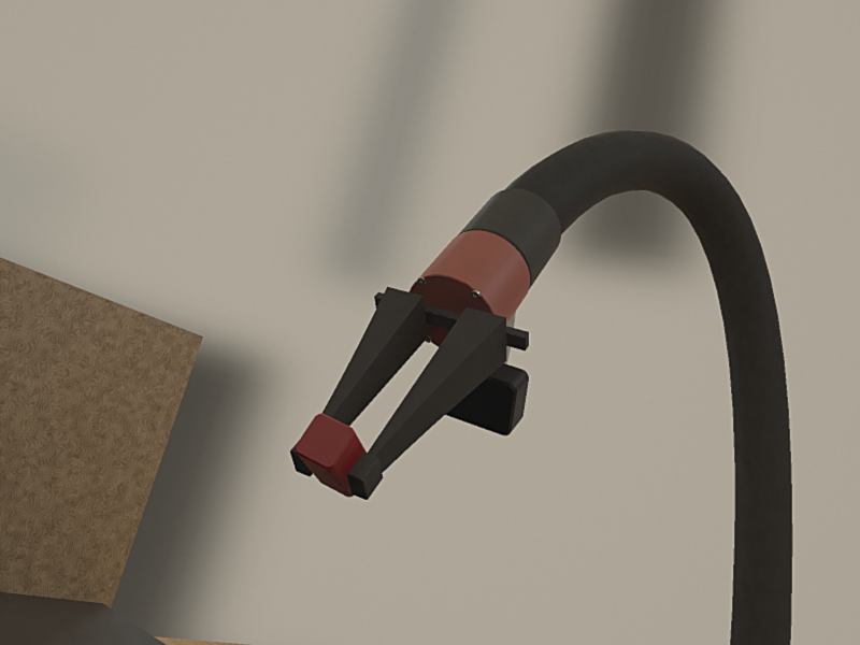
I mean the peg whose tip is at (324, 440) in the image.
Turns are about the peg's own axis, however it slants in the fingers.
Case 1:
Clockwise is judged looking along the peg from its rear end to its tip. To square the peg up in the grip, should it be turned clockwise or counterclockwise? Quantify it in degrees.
clockwise, 4°

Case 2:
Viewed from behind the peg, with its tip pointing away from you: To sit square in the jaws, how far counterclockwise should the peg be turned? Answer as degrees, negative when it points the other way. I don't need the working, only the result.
-4

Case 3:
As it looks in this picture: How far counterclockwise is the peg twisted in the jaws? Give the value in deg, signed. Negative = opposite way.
-4

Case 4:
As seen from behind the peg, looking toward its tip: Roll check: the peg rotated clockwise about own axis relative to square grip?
no
